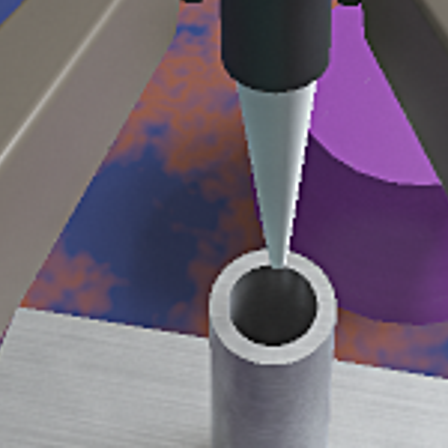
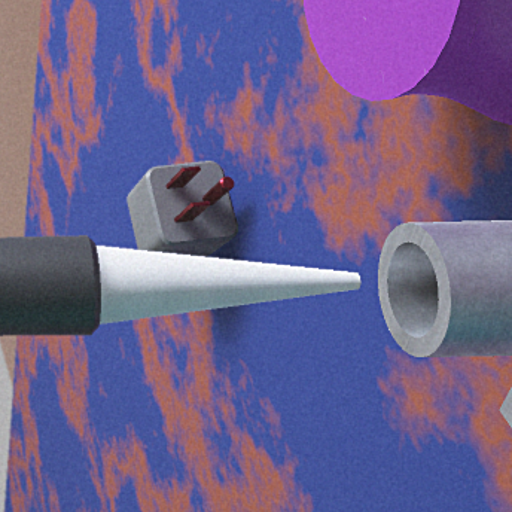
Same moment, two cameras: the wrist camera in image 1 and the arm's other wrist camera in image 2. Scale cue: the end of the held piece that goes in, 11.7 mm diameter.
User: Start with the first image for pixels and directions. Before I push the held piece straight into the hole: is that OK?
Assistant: Not yet. Tilt the held piece's rear end 3 degrees towards the camera, pivoting on its leading end. Shift the held piece 1.5 mm towards the camera. Then guide it straight in.
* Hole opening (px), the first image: x=272, y=304
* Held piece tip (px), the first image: x=277, y=262
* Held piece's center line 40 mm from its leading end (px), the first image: x=275, y=41
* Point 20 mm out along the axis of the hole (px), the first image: x=275, y=208
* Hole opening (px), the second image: x=411, y=289
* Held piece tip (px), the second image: x=357, y=281
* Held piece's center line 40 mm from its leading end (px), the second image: x=73, y=285
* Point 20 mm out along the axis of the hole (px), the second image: x=267, y=292
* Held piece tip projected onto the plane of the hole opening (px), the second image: x=407, y=280
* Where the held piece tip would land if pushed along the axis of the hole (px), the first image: x=277, y=295
